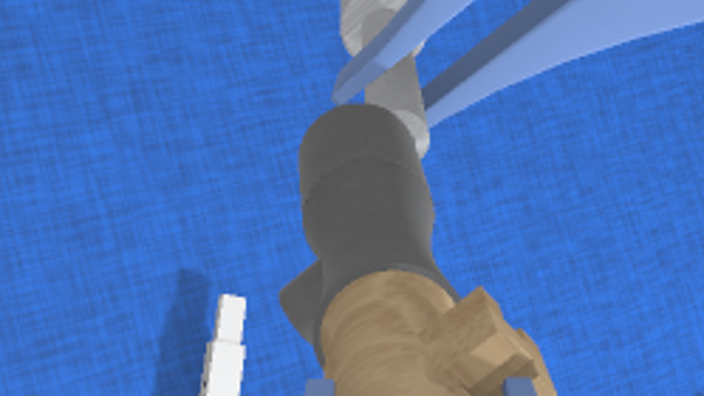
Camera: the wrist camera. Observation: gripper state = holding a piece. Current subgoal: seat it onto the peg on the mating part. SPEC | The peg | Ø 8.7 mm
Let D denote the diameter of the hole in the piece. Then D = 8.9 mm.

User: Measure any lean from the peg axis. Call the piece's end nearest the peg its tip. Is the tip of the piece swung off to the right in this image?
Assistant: No.
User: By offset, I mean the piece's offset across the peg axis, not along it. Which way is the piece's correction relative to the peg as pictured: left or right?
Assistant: Right
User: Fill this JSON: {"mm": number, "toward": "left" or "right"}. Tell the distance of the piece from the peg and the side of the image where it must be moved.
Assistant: {"mm": 6, "toward": "right"}
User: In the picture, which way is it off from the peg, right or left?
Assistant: left
